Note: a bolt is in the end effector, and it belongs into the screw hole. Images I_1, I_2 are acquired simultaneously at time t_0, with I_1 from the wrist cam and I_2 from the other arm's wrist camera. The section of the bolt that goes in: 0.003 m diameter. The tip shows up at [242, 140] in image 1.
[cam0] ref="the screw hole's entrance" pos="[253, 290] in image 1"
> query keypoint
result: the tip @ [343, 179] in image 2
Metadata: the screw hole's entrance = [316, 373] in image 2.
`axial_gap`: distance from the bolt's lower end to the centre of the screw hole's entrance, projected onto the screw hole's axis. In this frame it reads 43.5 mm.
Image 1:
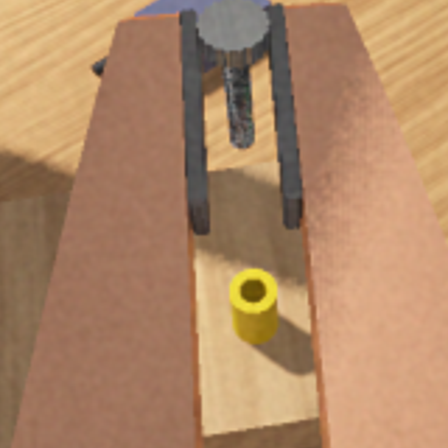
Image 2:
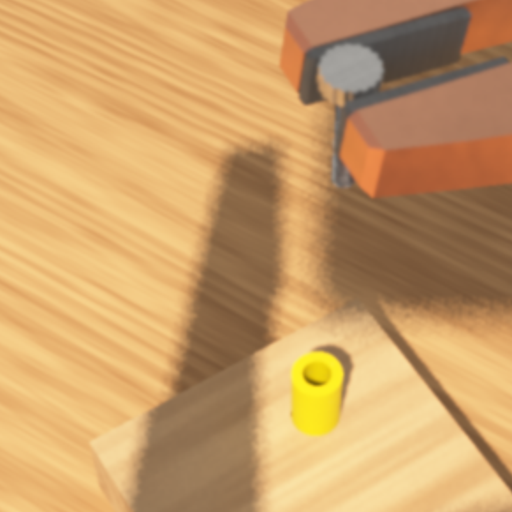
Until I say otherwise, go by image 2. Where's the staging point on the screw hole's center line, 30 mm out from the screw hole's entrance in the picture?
[321, 252]

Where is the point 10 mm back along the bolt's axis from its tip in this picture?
[347, 125]

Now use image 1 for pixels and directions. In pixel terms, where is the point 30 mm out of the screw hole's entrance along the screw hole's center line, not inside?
[245, 184]

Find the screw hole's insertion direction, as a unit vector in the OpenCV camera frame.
[0.06, 0.58, 0.81]

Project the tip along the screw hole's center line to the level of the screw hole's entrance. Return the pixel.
[253, 306]

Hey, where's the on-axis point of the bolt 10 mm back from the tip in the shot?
[237, 85]

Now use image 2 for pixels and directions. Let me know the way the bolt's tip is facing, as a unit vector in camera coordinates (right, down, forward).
[-0.02, 0.57, 0.82]

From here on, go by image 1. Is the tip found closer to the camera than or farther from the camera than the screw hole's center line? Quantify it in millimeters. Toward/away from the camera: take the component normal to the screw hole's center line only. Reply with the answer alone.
2.7 mm closer

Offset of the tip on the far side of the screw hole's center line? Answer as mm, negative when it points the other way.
-2.7

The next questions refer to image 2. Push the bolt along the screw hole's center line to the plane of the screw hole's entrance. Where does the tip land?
[333, 367]
